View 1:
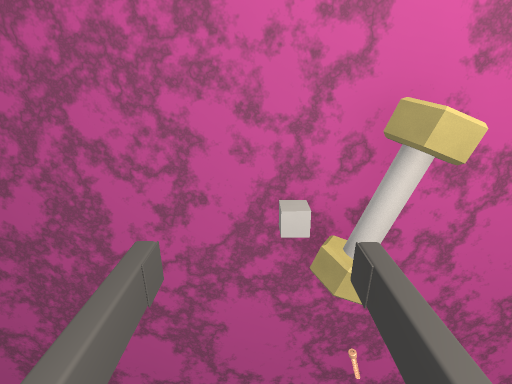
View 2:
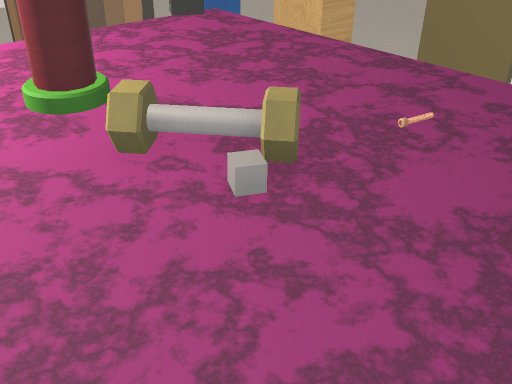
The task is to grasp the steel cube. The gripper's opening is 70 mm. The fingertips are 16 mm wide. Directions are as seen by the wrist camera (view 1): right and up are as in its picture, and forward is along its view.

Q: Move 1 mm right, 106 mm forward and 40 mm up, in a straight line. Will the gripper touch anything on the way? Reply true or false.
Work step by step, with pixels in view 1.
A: Path of the gripper's tip: [257, 261] to [257, 172]
Height above the table: 149 mm to 36 mm
Nothing is in the way.
Answer: false

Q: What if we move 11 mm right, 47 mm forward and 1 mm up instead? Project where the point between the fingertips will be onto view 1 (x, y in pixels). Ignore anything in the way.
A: [277, 237]

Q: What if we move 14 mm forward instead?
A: [256, 252]
